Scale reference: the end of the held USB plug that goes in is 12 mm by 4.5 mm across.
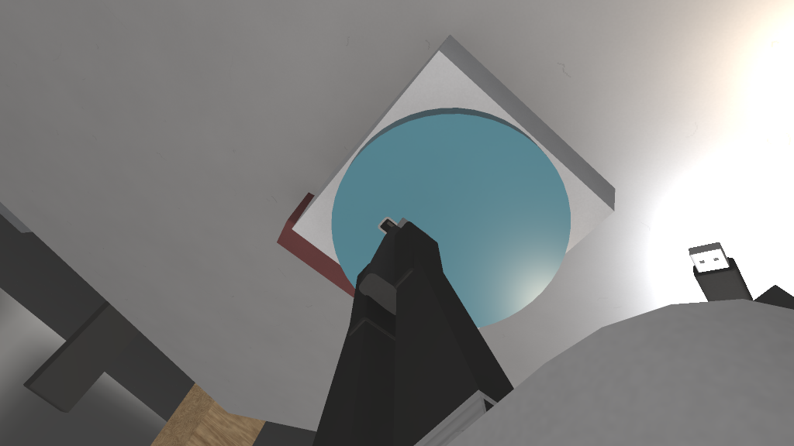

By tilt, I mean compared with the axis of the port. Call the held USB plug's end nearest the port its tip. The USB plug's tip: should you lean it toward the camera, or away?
away
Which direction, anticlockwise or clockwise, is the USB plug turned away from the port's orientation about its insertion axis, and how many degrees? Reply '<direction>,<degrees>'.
anticlockwise,6.9
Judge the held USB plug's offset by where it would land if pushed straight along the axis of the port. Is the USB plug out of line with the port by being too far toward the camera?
Yes
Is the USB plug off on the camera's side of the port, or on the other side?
the camera's side
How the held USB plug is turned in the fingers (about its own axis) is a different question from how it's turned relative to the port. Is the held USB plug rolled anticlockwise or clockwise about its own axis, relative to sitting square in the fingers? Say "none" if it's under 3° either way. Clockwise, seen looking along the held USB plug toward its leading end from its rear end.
Anticlockwise
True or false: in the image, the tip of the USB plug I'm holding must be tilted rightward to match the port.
False
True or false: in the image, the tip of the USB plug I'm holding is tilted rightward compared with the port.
True
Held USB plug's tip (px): [412, 230]
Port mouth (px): [395, 231]
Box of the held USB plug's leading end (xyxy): [396, 216, 429, 243]
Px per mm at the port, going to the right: 2.5
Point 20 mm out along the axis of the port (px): [391, 254]
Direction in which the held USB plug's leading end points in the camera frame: [0.21, -0.41, 0.89]
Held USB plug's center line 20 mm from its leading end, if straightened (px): [410, 254]
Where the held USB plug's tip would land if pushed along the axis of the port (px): [413, 218]
